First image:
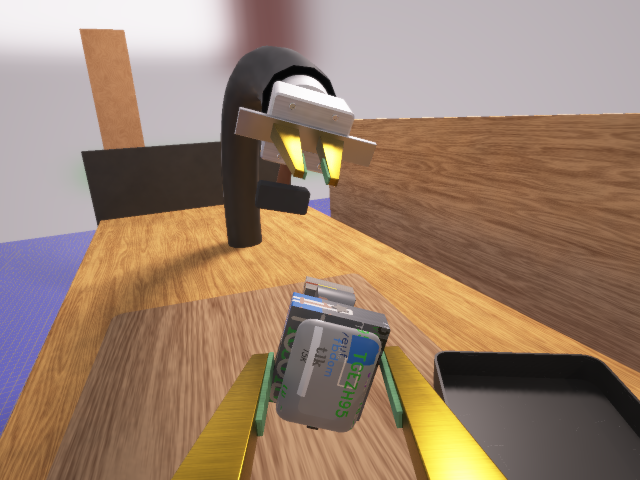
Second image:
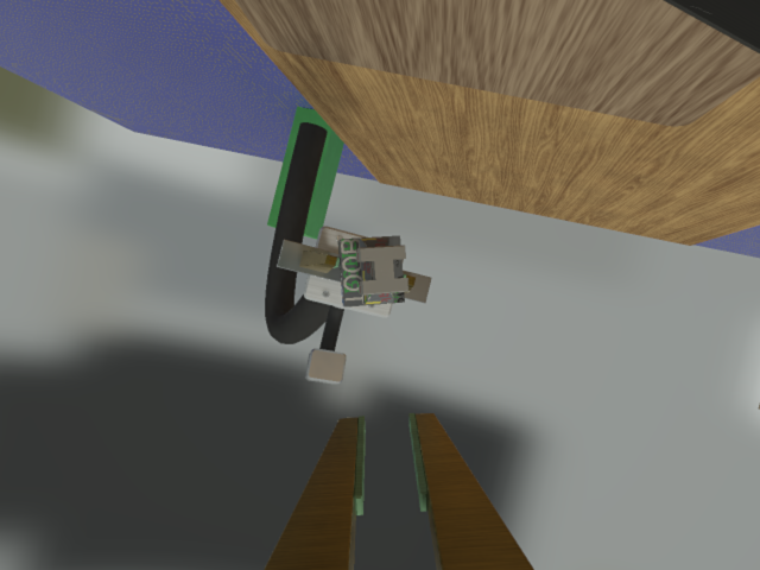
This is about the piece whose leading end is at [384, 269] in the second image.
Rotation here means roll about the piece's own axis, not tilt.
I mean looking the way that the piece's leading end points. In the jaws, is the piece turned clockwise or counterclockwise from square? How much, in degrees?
18° clockwise
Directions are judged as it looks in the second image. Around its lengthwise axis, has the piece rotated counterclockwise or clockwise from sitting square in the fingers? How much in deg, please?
18° counterclockwise
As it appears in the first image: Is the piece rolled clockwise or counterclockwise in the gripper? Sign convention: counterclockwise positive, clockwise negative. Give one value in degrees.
-18
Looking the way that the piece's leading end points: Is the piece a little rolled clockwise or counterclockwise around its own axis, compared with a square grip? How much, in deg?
18° clockwise
